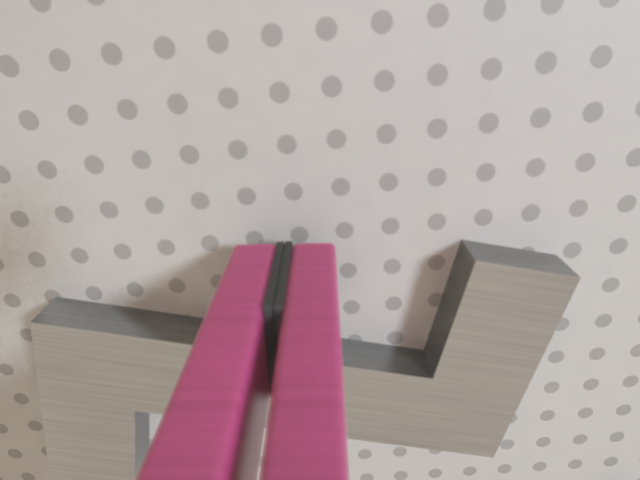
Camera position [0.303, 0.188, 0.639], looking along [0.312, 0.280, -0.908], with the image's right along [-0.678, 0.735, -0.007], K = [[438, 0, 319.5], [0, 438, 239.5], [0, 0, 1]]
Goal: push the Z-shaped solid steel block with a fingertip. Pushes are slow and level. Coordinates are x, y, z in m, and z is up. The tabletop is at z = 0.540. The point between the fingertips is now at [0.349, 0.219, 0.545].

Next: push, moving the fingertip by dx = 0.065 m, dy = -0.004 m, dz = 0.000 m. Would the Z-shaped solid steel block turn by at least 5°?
Yes

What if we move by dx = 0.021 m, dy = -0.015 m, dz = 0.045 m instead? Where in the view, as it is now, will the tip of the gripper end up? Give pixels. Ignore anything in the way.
[108, 450]

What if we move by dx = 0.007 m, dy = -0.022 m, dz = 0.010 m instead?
[185, 264]
